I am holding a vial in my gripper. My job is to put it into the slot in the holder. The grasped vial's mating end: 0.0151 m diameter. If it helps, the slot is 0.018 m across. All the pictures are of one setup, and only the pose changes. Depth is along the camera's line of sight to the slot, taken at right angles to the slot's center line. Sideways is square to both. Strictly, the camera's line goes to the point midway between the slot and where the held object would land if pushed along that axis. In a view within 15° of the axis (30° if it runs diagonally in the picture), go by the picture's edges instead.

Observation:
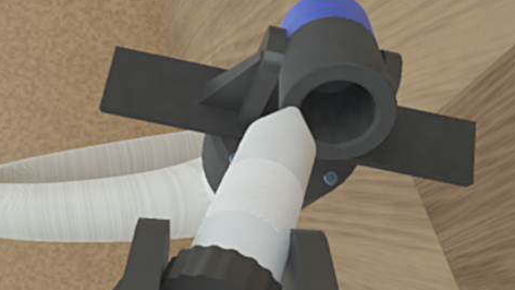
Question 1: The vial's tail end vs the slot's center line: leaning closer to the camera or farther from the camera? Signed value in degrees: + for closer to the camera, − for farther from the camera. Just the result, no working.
+3
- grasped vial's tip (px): (292, 113)
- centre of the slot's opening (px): (337, 115)

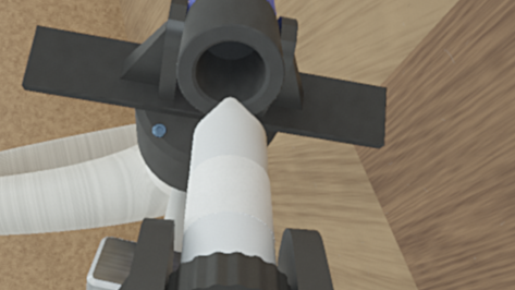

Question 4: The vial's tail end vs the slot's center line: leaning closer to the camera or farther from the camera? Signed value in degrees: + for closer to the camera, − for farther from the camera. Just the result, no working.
0
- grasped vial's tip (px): (230, 104)
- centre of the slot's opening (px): (230, 75)

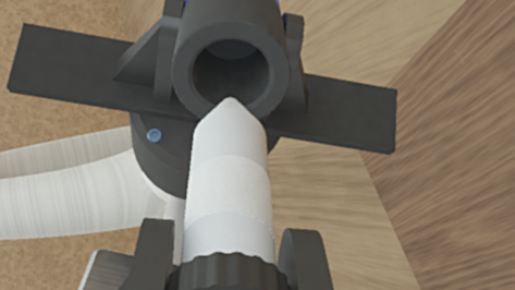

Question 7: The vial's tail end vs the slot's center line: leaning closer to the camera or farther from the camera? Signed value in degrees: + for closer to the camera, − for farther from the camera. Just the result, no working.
0
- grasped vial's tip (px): (230, 104)
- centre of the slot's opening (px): (230, 77)

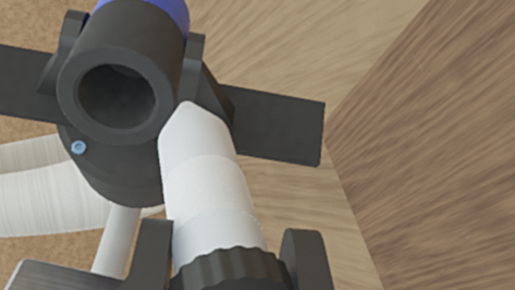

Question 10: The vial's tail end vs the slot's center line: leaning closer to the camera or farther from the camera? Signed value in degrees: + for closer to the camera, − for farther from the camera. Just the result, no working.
+5
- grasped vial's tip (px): (186, 108)
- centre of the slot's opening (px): (116, 99)

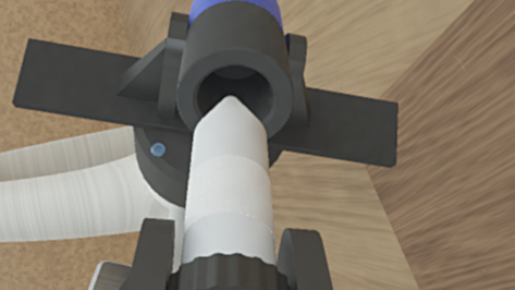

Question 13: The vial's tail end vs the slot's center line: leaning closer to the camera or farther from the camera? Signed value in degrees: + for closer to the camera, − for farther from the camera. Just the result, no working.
0
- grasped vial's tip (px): (230, 103)
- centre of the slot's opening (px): (235, 101)

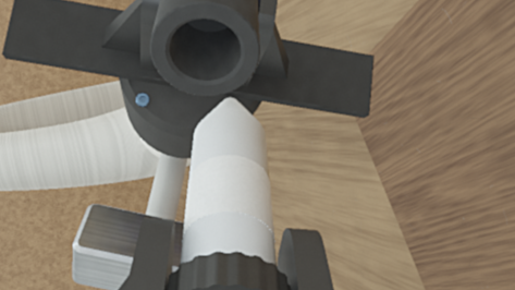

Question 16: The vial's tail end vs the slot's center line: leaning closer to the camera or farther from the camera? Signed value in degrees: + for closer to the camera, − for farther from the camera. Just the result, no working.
+6
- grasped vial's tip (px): (230, 104)
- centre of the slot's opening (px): (205, 53)

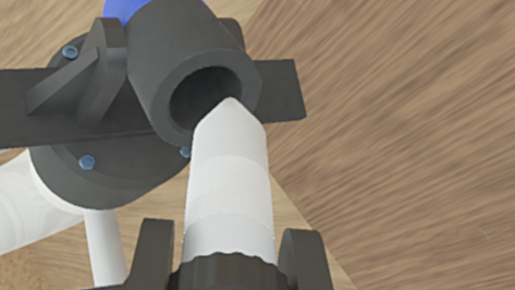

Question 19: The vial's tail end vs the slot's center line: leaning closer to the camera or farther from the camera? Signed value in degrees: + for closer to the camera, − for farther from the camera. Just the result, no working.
+17
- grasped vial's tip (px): (230, 104)
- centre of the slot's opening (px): (208, 102)

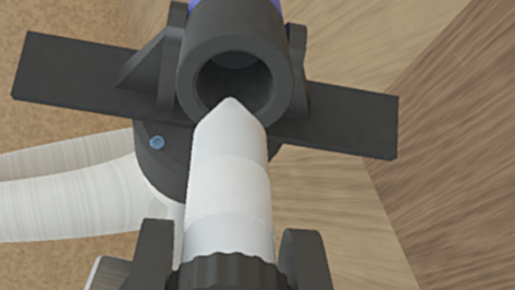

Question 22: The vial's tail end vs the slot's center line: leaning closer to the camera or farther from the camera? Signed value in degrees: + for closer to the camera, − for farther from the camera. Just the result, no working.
0
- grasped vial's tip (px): (230, 104)
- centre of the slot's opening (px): (234, 87)
